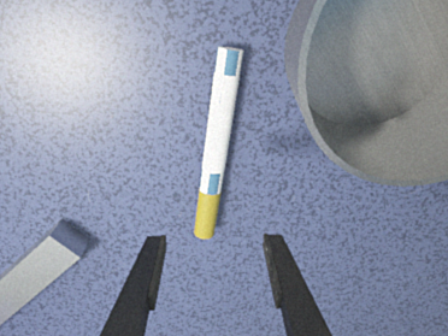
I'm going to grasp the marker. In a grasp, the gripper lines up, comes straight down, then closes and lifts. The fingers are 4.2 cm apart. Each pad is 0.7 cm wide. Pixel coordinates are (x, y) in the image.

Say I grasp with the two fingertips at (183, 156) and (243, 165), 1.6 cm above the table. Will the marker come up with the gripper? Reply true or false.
false
